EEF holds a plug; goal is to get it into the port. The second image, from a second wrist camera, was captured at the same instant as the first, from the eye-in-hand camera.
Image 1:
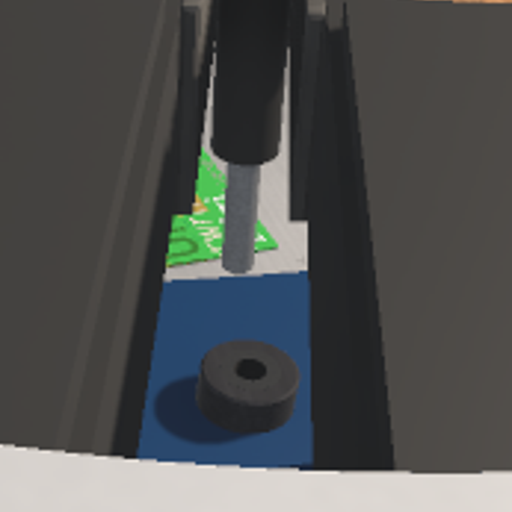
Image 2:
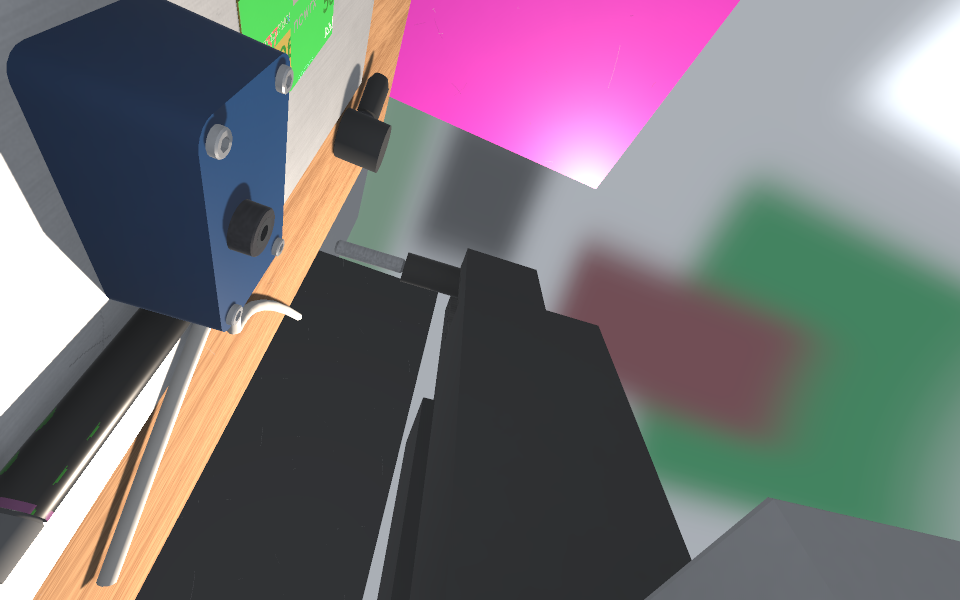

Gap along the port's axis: 17.7 mm
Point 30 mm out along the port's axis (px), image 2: [379, 272]
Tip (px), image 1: [237, 268]
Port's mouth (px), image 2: [264, 232]
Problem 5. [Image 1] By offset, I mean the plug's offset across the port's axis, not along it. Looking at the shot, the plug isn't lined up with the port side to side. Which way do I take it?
Right
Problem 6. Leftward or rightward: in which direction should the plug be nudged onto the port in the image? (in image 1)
Rightward
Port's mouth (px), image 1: [250, 369]
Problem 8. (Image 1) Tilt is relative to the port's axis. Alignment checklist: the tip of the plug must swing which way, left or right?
left
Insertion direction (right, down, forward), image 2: [-0.92, -0.32, -0.23]
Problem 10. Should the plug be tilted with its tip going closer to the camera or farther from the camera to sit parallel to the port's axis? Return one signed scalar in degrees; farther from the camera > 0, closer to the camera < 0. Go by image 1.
-1
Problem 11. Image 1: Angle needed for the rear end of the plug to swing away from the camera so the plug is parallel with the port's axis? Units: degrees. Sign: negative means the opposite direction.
1
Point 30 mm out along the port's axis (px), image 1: [280, 188]
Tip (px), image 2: [336, 246]
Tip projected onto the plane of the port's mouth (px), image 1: [222, 370]
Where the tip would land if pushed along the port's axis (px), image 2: [264, 221]
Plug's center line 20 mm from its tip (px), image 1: [246, 133]
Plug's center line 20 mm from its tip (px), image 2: [411, 268]
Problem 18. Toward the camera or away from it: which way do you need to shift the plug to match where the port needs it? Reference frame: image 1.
Away
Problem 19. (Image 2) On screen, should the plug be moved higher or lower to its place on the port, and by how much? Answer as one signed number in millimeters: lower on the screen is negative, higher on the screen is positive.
-2.9 mm
